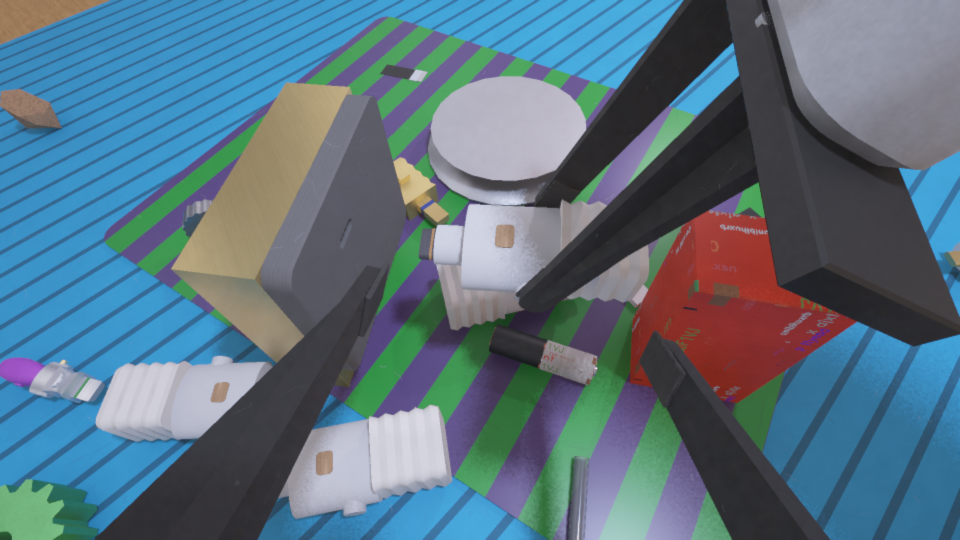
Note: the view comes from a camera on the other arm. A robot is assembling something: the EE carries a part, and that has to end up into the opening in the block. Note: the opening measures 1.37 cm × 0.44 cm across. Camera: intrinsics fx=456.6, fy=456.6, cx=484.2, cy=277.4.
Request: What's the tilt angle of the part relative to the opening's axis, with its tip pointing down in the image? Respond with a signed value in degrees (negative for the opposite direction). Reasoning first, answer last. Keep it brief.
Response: Tip at (421, 243)
50 mm back along its center line: (557, 250)
If it were straight, that would be at (556, 258)
The difference has a component of 7.9 px up in the image
At about 2.78 px/mm, that's 7.9 / 2.78 = 2.8 mm
Its tail end leans asin(2.8 / 50) = 3° that way, so its tip points down in the image
Answer: 3

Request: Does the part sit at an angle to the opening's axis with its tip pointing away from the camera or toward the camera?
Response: toward

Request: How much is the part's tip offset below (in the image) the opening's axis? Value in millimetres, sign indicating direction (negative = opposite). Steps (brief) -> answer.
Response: Tip at (421, 243), opening at (346, 233)
Gap along the axis ≈ 29.8 mm
Pushed straight in, it lands at (344, 235)
Its miss has a component of 1.9 px down in the image
Scale that way ≈ 2.65 px/mm
Offset = 1.9 / 2.65 = 0.7 mm
Answer: 0.7

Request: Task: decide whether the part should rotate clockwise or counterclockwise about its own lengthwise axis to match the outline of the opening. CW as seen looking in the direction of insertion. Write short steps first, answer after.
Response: Across its tip, its midline runs from (418, 257) to (423, 229)
Matched to the opening, that would run from (418, 256) to (423, 231)
So it's rolled about 10° counterclockwise
Answer: clockwise

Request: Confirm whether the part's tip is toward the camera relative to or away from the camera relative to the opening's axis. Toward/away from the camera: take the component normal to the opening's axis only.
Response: toward

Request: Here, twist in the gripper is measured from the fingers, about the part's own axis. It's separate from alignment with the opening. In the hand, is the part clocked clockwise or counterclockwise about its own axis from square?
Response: counterclockwise

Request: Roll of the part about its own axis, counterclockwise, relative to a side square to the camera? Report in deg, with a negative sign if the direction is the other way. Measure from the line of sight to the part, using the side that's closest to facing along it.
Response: -26
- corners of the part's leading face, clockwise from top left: (422, 227), (423, 231), (419, 259), (418, 256)
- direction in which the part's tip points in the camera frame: [-1.00, -0.06, 0.08]
